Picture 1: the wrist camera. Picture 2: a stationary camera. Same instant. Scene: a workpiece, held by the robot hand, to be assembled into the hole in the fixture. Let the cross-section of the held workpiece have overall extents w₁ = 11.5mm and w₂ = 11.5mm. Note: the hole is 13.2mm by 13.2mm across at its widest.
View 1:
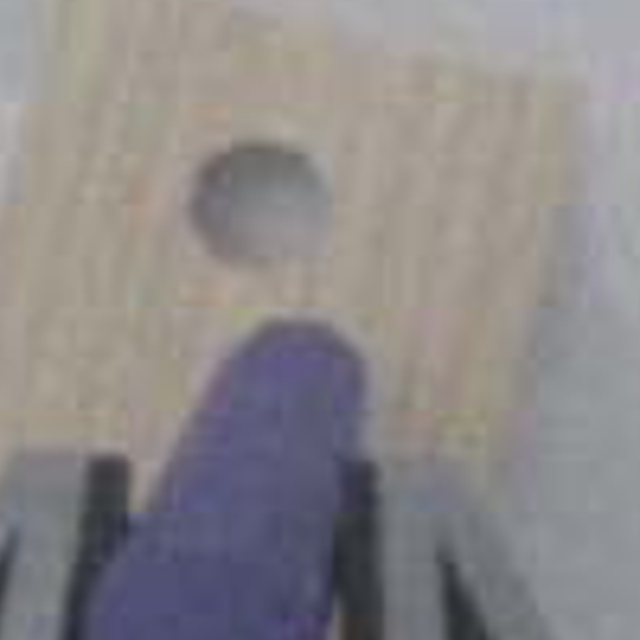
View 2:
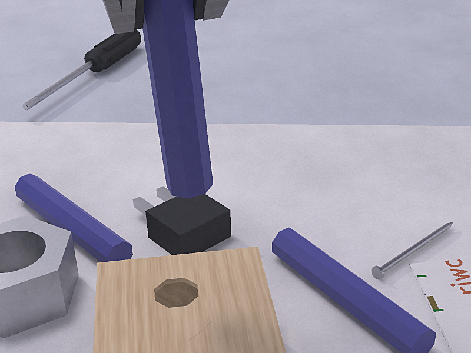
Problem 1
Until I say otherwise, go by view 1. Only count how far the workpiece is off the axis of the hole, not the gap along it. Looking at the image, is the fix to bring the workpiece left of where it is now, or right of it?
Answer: The fix is to bring it left.
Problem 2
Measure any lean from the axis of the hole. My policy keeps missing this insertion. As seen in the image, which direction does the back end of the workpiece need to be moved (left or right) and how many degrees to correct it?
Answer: Right, 2.9 degrees
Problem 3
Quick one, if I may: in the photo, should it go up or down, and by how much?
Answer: Up, 9.3 mm
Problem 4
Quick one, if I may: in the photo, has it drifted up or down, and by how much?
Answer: Down, 9.3 mm
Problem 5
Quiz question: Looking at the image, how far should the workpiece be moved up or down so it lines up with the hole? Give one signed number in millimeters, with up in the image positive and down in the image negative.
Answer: +9.3 mm
